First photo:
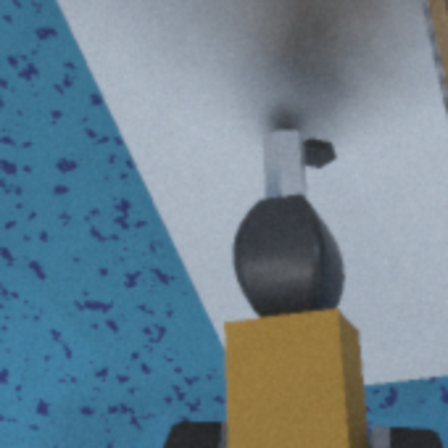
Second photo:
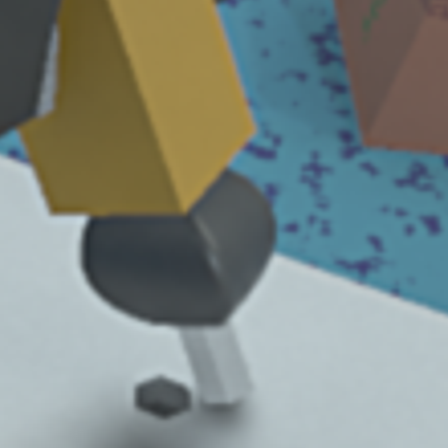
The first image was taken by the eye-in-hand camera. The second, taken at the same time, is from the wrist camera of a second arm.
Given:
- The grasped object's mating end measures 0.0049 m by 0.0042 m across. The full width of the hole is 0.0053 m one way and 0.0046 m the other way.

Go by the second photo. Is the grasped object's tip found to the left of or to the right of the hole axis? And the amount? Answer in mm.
Right, 5.2 mm
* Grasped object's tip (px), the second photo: (228, 388)
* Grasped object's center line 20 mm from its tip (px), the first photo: (293, 316)
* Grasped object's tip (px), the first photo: (282, 136)
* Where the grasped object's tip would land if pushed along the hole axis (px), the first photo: (283, 130)
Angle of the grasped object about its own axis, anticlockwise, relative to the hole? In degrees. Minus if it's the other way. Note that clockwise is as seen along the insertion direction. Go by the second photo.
-1
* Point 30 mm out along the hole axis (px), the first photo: (309, 385)
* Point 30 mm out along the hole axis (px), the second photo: (196, 108)
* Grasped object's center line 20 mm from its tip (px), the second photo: (155, 184)
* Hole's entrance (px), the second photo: (162, 397)
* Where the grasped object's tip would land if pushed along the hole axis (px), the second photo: (227, 398)
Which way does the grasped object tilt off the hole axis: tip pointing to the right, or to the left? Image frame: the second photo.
Right
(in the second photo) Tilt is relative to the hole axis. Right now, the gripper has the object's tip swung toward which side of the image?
Right
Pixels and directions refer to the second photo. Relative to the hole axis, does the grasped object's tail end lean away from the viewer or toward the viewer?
Away
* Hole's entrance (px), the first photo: (315, 153)
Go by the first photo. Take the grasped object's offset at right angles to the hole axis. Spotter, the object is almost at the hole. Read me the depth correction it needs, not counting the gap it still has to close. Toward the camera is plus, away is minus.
-3.6 mm
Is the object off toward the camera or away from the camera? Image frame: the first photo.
toward the camera
